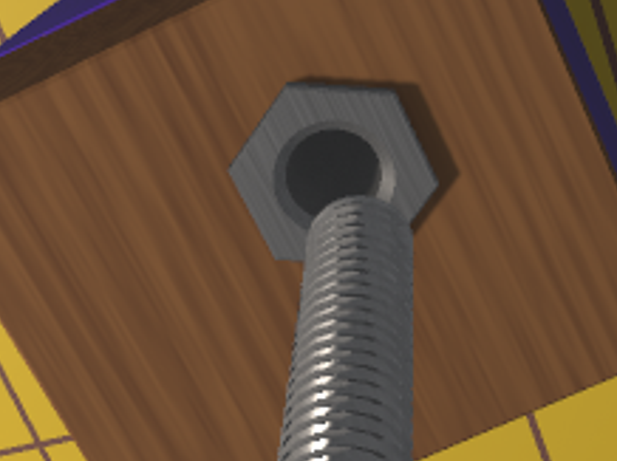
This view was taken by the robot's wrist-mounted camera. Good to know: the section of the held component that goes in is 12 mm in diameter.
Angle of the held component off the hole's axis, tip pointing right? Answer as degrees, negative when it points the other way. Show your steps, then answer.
Tip at (360, 239)
30 mm back along its center line: (349, 406)
If it were straight, that would be at (373, 356)
The difference has a component of 28.7 px left
At about 10.99 px/mm, that's 28.7 / 10.99 = 2.6 mm
Its back end leans asin(2.6 / 30) = 5° that way, so its tip points right
Final answer: 5
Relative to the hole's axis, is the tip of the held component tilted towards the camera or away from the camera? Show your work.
If it were straight, the held component would be seen about 21° from end-on
It's seen about 31° from end-on
Its back end leans 31 - 21 = 10° away from the camera, so its tip points towards the camera
Final answer: towards
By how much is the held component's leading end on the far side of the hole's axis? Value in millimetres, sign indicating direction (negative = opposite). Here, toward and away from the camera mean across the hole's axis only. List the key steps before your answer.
Tip at (360, 239), hole at (333, 179)
Gap along the axis ≈ 39.9 mm
Pushed straight in, it lands at (349, 137)
Its miss has a component of 39.7 px towards the camera
Scale that way ≈ 6.91 px/mm
Offset = 39.7 / 6.91 = 5.7 mm
Final answer: -5.7
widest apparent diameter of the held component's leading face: 104 px
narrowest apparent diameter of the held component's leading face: 89 px
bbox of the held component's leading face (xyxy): [309, 194, 413, 283]
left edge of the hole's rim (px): (285, 183)
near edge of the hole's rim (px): (329, 132)
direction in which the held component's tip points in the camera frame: [0.06, -0.51, 0.86]
